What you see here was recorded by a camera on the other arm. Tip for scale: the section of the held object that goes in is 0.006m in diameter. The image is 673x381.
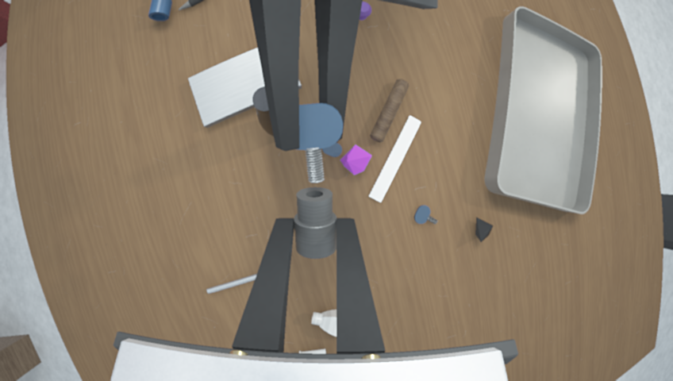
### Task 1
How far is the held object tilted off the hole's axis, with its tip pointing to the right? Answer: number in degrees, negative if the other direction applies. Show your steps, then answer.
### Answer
Tip at (316, 180)
20 mm back along its center line: (310, 126)
If it were straight, that would be at (315, 126)
The difference has a component of 4.4 px to the left
At about 2.89 px/mm, that's 4.4 / 2.89 = 1.5 mm
Its tail end leans asin(1.5 / 20) = 4° that way, so its tip points to the right
Final answer: +4

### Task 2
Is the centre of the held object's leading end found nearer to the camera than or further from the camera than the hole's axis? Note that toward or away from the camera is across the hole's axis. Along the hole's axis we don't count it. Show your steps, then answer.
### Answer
Tip at (316, 180), hole at (314, 193)
Gap along the axis ≈ 6.2 mm
Pushed straight in, it lands at (316, 196)
Its miss has a component of 2.1 px nearer to the camera
Scale that way ≈ 1.08 px/mm
Offset = 2.1 / 1.08 = 1.9 mm
Final answer: Nearer

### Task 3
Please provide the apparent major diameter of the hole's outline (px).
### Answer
17

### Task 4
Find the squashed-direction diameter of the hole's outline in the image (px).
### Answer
7

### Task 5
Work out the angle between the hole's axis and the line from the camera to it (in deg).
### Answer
66

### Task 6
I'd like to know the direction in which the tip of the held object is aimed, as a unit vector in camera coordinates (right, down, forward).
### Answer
[0.08, 0.93, 0.35]

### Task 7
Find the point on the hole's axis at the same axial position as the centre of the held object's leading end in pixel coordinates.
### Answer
(314, 178)

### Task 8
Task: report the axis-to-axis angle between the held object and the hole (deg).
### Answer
5
